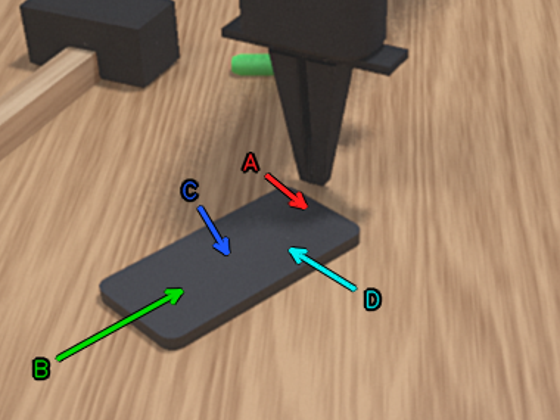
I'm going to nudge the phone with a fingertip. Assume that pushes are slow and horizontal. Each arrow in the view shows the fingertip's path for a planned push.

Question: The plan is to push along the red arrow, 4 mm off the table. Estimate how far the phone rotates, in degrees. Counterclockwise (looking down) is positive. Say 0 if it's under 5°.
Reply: -14
